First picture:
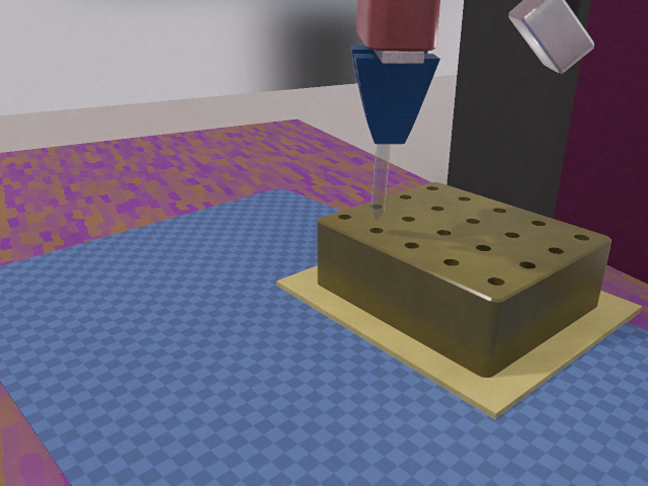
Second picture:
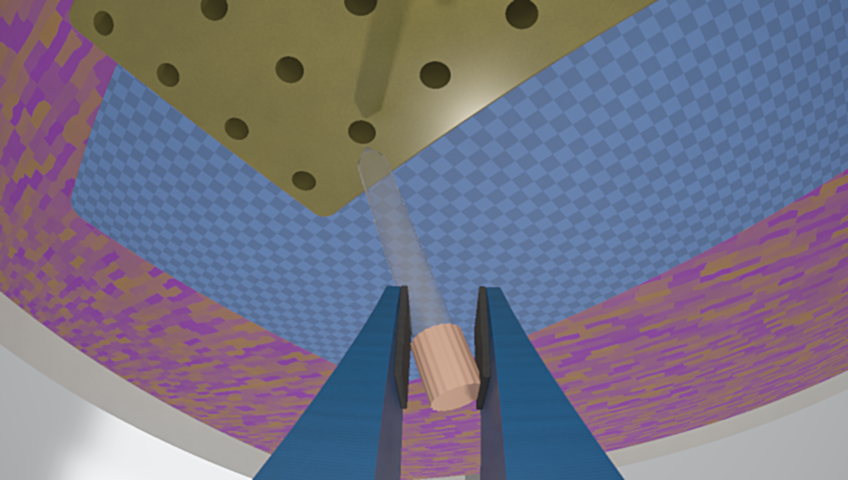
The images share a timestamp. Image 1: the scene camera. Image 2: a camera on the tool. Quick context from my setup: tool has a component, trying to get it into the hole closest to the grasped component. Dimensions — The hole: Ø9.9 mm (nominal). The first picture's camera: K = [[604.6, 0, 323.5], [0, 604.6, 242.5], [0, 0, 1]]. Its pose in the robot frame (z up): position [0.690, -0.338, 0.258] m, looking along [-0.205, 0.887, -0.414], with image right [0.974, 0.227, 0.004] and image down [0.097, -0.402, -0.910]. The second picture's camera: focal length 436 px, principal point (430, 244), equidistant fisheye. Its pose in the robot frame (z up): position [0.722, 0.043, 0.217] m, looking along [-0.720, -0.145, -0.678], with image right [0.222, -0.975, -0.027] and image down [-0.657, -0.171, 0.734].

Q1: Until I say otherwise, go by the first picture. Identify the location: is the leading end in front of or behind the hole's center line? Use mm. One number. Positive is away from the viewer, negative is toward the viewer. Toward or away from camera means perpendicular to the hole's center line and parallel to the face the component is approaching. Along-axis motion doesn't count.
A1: -3
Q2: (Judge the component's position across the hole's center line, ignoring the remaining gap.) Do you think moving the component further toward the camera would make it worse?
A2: Yes
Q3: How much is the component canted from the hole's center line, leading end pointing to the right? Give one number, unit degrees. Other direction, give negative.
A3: -2
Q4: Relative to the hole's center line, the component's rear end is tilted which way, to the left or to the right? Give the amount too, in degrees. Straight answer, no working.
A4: right, 2°
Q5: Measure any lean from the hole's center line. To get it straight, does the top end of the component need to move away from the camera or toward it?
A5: Away
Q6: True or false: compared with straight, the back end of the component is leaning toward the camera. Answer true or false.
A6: true
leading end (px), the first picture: (376, 218)
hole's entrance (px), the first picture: (376, 230)
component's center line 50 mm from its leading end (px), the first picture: (382, 159)
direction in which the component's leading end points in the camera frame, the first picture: [-0.01, 0.73, 0.69]
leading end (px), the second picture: (367, 150)
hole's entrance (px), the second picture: (361, 132)
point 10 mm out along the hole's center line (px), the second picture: (357, 148)
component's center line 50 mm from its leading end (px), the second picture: (407, 261)
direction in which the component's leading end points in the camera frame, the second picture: [-0.30, -0.70, 0.65]
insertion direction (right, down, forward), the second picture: [0.03, -0.73, 0.68]
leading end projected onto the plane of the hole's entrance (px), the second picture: (371, 132)
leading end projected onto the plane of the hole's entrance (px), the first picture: (376, 232)
